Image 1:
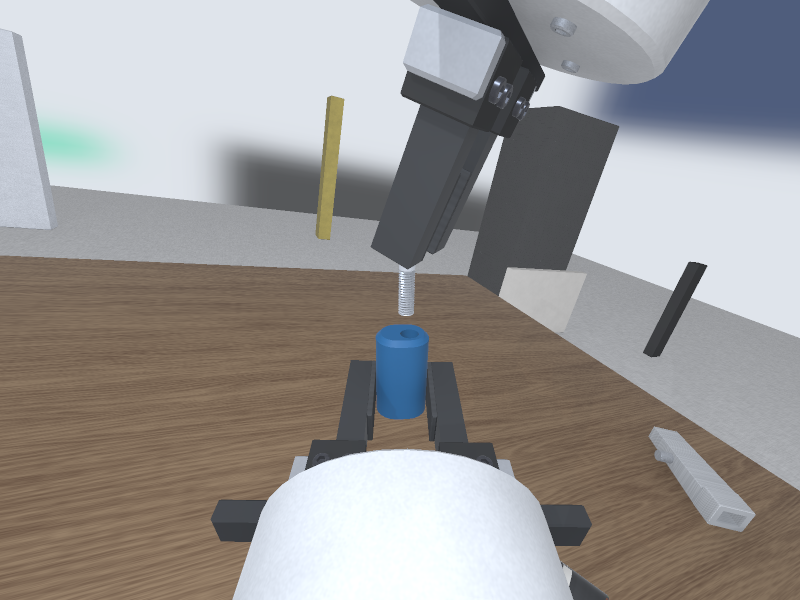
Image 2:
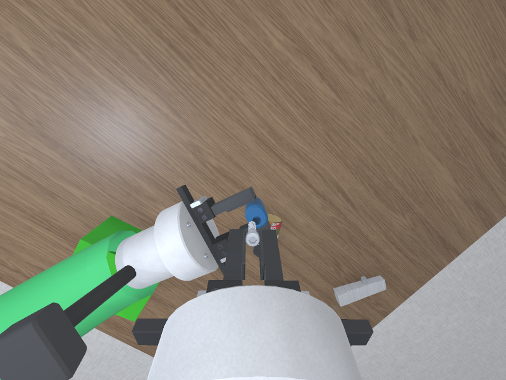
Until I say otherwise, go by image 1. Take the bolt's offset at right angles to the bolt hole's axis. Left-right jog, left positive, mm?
-1.5 mm

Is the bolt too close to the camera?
Yes.

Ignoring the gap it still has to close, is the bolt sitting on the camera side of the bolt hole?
Yes
